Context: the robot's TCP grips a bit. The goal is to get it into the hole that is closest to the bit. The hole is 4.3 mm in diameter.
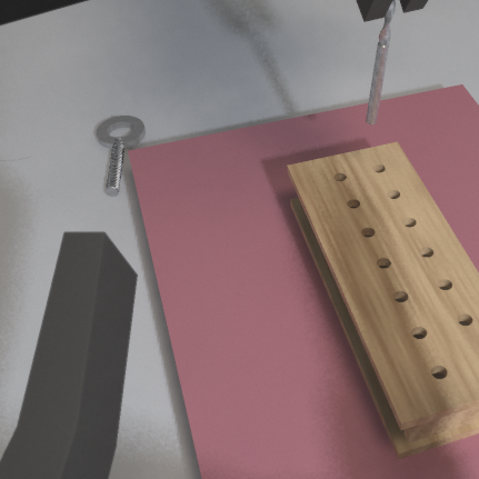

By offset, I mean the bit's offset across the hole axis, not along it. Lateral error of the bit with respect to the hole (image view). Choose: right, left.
Left
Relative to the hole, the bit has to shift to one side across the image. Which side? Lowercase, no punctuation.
right
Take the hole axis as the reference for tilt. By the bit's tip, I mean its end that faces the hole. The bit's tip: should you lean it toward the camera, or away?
away
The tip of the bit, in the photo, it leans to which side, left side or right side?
left
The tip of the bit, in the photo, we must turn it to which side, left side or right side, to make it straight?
right
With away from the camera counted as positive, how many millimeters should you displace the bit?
-2.7 mm
